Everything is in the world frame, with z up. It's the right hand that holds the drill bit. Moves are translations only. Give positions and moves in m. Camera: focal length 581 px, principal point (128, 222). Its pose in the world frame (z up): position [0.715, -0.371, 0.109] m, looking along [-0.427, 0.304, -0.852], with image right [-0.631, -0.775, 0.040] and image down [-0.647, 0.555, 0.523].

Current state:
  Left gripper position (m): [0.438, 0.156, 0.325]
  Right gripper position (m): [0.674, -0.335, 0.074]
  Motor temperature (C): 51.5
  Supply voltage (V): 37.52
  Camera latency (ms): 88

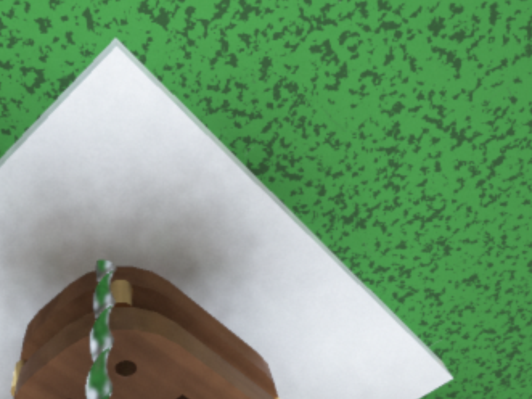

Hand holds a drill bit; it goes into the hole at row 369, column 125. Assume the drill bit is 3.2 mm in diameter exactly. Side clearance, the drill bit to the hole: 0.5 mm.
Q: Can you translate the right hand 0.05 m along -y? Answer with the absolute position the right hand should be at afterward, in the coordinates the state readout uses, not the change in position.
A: [0.674, -0.385, 0.074]
